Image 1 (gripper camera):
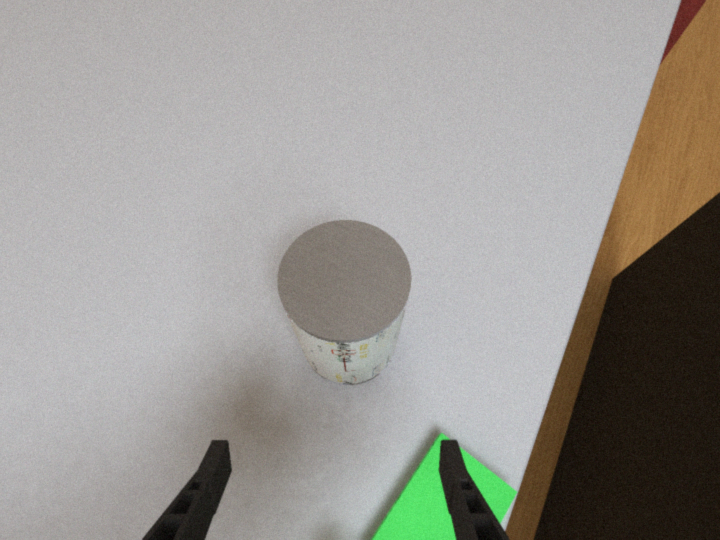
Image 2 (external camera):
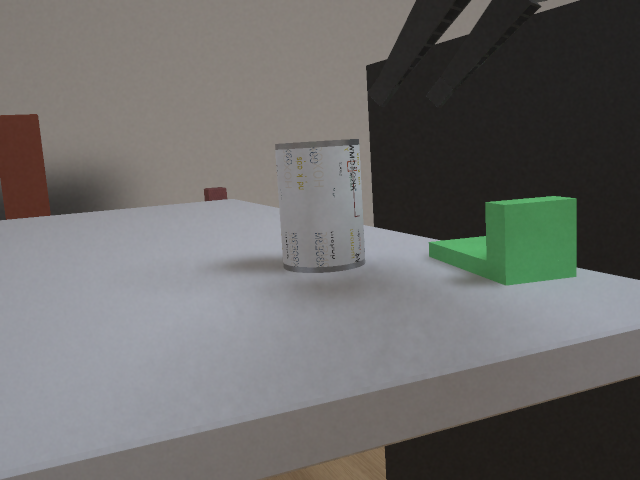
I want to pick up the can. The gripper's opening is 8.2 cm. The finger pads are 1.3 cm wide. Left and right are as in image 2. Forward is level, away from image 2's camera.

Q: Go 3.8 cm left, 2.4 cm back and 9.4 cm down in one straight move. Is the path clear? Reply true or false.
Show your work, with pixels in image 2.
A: Path of the gripper's tip: (406, 101) to (366, 227)
Height above the table: 13.6 cm to 4.3 cm
Nothing is in the way.
Answer: true
